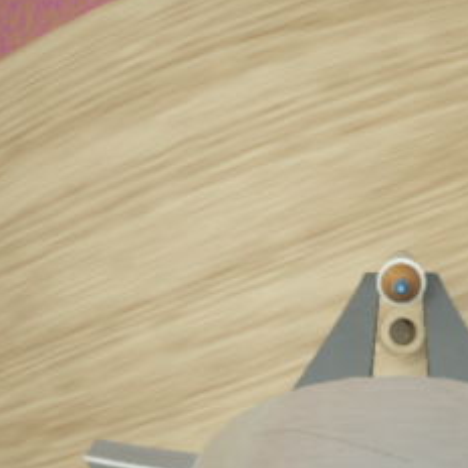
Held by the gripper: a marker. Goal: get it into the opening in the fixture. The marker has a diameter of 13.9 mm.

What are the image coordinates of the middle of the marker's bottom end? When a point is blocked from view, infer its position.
(401, 264)
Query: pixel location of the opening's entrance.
(402, 331)
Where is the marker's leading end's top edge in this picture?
(401, 252)
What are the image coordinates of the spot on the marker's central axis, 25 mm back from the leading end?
(401, 267)
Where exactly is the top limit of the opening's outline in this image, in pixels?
(402, 317)
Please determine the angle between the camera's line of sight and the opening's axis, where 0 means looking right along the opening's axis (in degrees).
4.9
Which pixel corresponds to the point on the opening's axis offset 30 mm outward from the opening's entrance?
(408, 331)
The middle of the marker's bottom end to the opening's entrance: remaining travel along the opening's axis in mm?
Hard to tell from nearly end-on: about 0 to 17 mm. A look from the side would settle it.
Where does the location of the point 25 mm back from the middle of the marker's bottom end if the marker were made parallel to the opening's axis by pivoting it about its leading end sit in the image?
(406, 256)
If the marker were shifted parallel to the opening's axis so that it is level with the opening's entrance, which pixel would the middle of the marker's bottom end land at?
(400, 266)
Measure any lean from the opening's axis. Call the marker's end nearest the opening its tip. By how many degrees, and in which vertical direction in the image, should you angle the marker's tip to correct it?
10.9° down
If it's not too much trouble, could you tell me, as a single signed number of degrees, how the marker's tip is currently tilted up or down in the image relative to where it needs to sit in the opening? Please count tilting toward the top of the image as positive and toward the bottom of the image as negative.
+10.9°
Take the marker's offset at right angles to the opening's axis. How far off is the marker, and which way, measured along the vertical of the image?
33 mm toward the top
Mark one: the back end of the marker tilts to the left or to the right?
left
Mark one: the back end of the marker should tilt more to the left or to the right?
right
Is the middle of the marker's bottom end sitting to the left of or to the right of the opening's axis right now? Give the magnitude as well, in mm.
1 mm left
